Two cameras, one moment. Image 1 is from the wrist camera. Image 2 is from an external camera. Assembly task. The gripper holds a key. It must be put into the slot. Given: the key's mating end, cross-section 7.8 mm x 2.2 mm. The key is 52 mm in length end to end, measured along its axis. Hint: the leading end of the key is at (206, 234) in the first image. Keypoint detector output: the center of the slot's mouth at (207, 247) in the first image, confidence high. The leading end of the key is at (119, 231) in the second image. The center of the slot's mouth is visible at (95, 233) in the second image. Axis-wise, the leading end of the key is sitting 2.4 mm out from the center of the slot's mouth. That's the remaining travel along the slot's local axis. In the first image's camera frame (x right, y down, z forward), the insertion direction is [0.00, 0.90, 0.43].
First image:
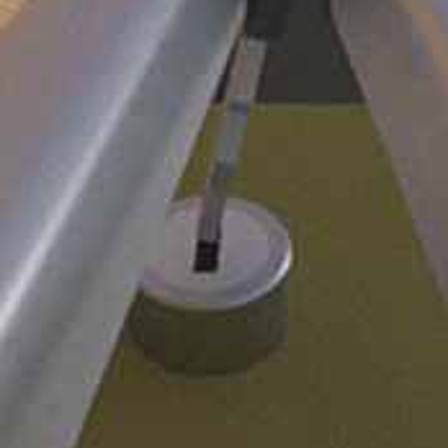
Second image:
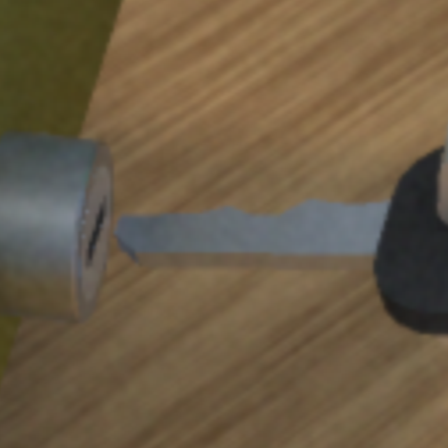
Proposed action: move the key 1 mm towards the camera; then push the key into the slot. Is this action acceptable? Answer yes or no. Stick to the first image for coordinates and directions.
No. That move goes the wrong way. Swing the key's back end 13 degrees left and 3 degrees towards the camera, pivoting on its tip. Move the key 1 mm away from the camera. Then push it straight in.
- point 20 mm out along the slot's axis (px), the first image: (202, 98)
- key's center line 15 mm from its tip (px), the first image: (233, 120)
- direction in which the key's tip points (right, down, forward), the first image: [-0.22, 0.91, 0.36]
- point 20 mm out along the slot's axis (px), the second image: (290, 256)
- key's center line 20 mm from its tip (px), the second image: (307, 233)
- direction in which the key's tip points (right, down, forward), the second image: [-0.94, -0.03, 0.33]
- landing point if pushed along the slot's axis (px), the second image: (97, 229)
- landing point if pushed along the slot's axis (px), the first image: (207, 250)
